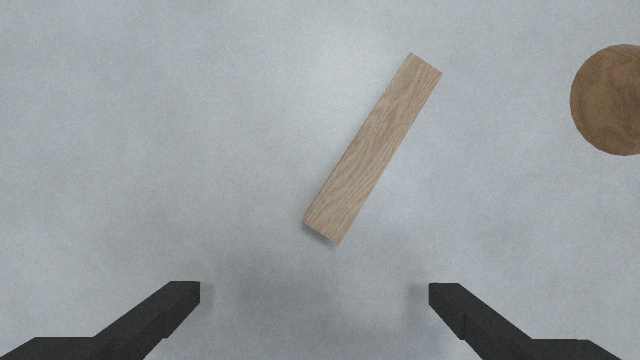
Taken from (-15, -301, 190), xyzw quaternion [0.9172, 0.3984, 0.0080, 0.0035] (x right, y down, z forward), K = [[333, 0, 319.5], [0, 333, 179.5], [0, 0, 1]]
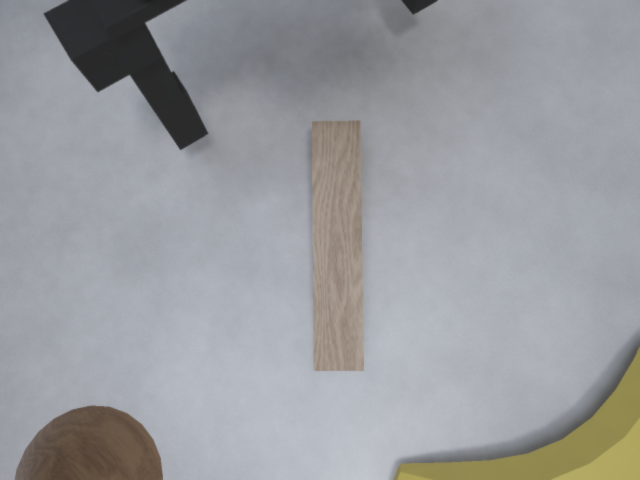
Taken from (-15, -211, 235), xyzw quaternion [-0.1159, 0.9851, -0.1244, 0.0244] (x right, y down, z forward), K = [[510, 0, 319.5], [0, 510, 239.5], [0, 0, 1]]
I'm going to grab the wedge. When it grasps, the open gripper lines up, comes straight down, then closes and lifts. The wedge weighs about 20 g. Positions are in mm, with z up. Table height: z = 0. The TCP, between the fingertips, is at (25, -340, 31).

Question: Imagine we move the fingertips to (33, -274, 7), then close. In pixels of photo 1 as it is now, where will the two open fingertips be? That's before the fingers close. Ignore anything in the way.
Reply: (312, 204) and (509, 206)

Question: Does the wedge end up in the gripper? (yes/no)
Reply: no
